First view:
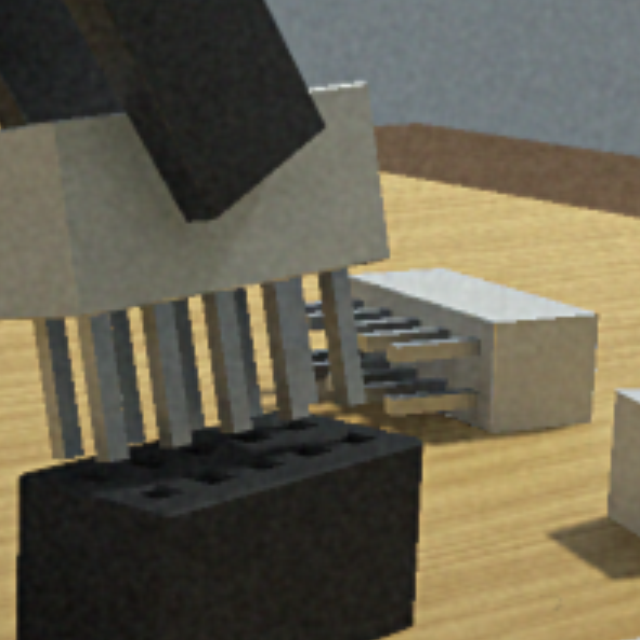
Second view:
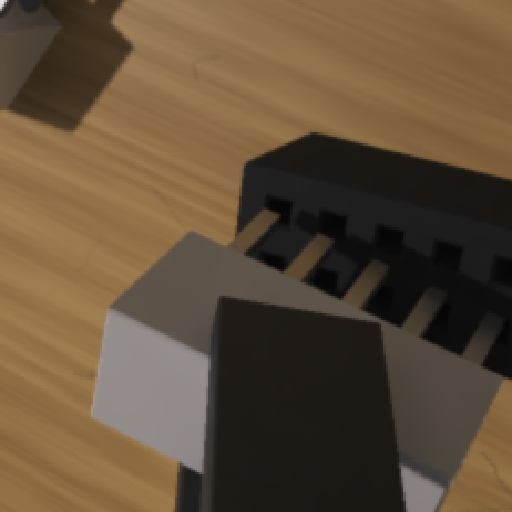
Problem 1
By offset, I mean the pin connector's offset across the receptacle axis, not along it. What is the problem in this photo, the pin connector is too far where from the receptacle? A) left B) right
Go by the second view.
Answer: A
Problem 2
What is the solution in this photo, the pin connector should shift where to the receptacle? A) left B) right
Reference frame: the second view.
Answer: B
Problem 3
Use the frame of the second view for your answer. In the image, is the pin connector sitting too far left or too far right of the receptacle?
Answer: Left
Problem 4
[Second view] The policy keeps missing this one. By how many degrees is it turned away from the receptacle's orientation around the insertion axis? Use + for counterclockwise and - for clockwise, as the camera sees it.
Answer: -11.5°
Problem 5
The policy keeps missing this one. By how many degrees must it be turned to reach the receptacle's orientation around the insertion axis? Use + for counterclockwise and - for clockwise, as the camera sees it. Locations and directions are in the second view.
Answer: 11.5°
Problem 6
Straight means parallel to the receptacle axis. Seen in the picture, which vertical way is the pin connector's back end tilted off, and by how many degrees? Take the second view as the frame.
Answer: Down, 11.9°
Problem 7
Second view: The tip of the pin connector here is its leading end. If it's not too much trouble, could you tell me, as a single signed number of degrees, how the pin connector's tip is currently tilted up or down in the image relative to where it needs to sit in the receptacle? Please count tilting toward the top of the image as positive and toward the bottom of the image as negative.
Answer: +11.9°
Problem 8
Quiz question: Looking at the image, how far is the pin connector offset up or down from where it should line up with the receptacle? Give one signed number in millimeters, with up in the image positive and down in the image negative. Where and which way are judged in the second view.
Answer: -3 mm
